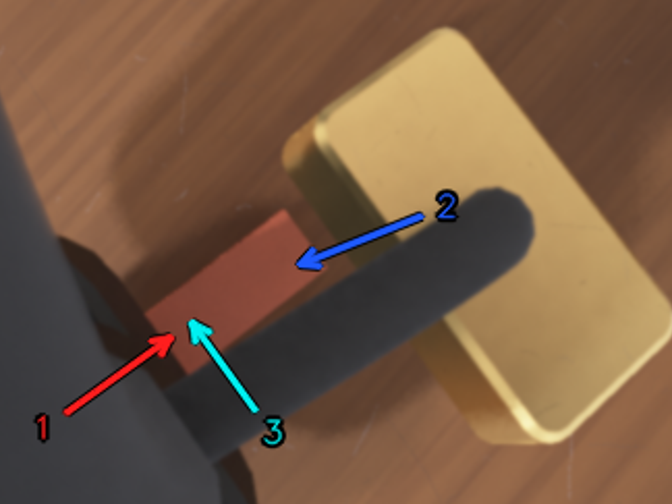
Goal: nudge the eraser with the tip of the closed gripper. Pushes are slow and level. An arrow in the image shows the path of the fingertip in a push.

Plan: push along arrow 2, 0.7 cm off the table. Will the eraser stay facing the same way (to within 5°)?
Yes
